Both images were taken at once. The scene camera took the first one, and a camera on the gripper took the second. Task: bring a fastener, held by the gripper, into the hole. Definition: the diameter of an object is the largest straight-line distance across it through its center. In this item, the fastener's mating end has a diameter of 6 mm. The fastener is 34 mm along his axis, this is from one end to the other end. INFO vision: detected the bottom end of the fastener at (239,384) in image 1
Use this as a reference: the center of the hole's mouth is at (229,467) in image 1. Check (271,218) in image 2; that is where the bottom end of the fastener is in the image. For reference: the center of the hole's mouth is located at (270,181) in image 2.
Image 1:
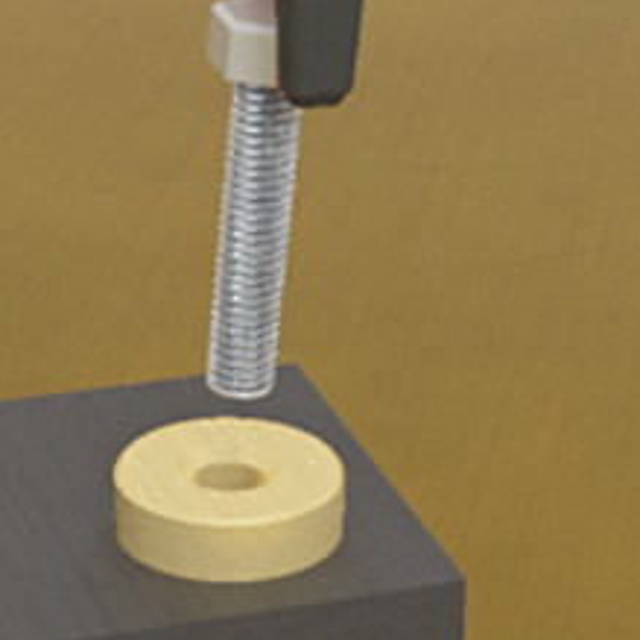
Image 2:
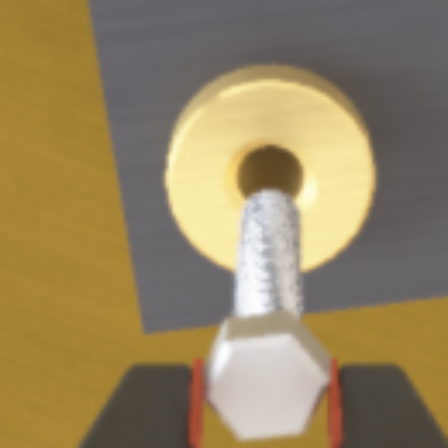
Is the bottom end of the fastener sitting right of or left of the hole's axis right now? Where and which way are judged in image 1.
Right
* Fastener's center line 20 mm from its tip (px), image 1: (259,171)
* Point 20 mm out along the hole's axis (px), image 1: (232,258)
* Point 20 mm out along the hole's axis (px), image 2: (271,255)
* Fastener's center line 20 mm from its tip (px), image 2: (267,312)
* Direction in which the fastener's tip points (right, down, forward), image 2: [0.02, -0.46, 0.89]
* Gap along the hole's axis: 8.0 mm
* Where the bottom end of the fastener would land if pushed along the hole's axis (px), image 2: (270,189)
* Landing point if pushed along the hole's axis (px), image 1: (238,466)
